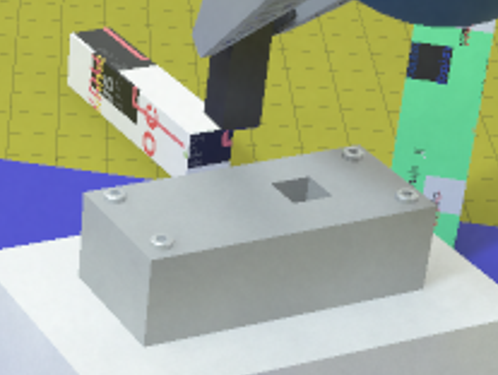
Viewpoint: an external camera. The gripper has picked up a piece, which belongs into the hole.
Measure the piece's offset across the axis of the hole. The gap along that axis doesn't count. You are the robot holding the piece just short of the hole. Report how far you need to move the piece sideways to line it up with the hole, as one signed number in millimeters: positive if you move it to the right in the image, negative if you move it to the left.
+19.1 mm
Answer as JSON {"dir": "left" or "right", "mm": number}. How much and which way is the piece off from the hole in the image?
{"dir": "left", "mm": 19.1}
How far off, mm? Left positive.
19.1 mm
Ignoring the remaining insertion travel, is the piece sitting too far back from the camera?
Yes.
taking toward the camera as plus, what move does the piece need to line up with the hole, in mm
+28.2 mm
